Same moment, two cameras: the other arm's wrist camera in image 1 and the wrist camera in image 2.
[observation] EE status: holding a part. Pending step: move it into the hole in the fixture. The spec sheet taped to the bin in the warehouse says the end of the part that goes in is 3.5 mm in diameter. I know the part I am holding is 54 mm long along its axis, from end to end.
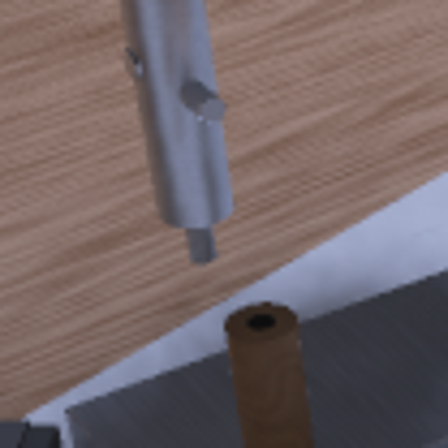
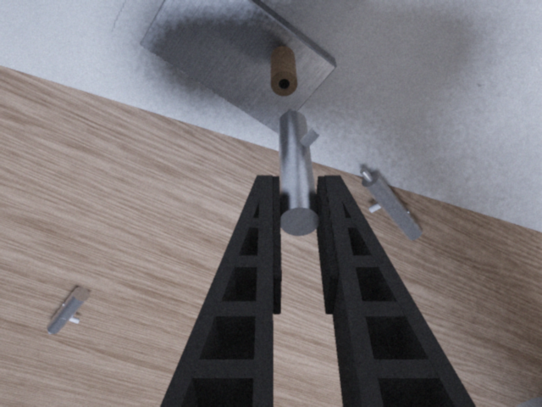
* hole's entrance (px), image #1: (261, 322)
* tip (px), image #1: (203, 257)
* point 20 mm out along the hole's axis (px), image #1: (241, 186)
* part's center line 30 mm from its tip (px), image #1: (167, 36)
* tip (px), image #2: (291, 112)
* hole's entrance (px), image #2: (284, 84)
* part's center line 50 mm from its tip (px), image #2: (298, 210)
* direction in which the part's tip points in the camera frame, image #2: [0.00, -0.66, 0.75]
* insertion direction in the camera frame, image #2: [0.00, -0.66, 0.75]
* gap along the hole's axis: 10.3 mm
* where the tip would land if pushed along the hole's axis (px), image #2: (290, 98)
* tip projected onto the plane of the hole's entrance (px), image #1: (214, 325)
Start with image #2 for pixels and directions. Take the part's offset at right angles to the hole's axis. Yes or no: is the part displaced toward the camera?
No
